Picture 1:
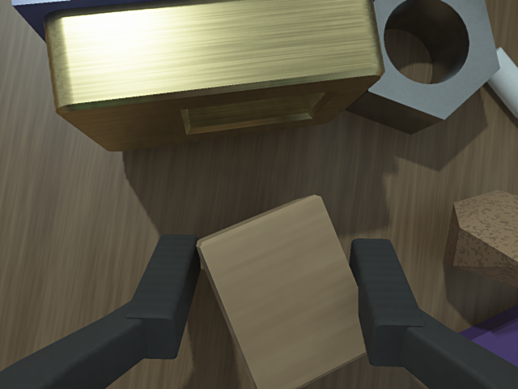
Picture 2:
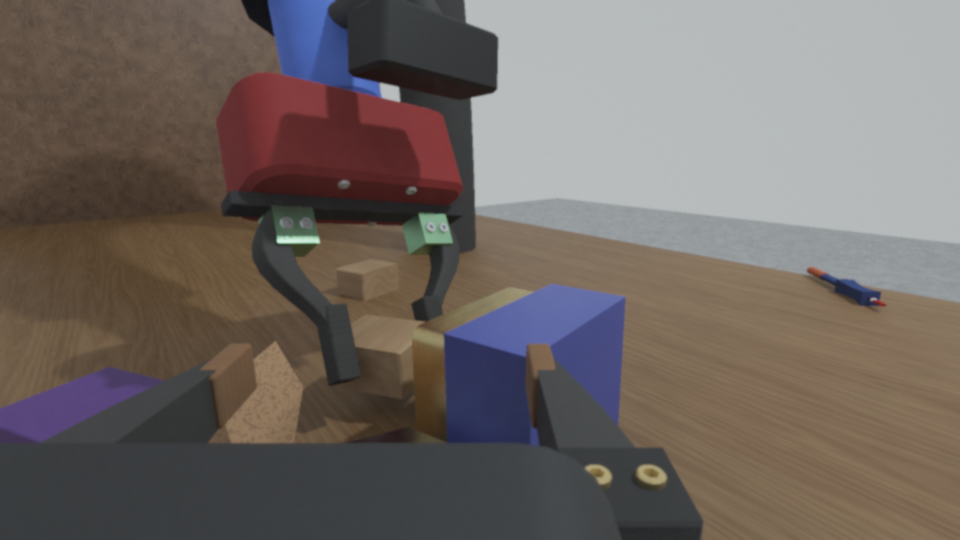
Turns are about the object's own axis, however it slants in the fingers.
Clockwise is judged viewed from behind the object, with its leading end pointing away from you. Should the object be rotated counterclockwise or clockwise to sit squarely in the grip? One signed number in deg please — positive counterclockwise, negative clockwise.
15
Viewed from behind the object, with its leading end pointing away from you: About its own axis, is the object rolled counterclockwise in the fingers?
No
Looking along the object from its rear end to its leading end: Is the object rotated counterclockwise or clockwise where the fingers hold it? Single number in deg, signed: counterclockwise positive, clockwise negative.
-15
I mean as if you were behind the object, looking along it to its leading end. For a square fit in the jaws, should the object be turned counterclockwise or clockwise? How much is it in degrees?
Counterclockwise, 15°
